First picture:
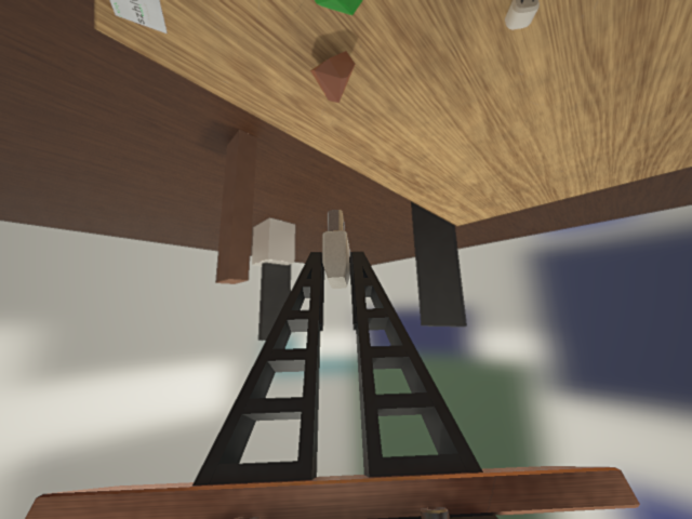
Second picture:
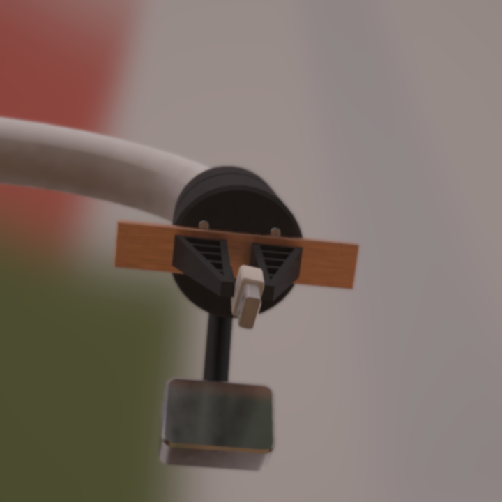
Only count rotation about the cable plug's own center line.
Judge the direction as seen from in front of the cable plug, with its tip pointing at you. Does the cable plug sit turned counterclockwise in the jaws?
no
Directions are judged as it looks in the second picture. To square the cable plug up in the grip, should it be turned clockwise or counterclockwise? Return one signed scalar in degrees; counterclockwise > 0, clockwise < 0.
7
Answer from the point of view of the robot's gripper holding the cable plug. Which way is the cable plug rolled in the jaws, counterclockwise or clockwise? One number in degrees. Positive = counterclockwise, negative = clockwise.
7
